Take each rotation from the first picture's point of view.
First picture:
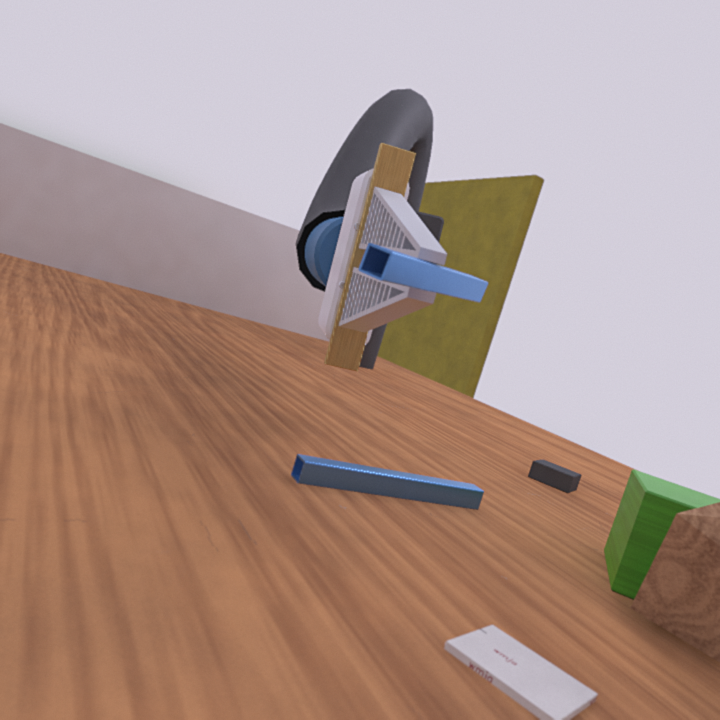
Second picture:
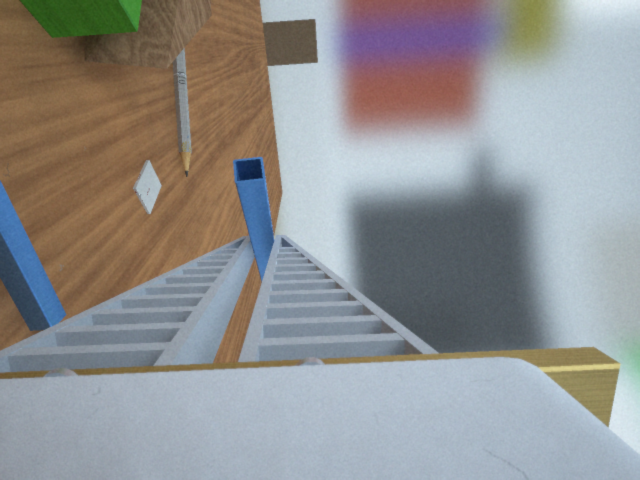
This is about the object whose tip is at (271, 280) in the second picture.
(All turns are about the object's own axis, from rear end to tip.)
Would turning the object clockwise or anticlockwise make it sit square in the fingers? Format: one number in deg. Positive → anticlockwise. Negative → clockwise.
7.3

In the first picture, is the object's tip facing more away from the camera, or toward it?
Toward

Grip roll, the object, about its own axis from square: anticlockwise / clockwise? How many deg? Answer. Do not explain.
Clockwise, 7.3°
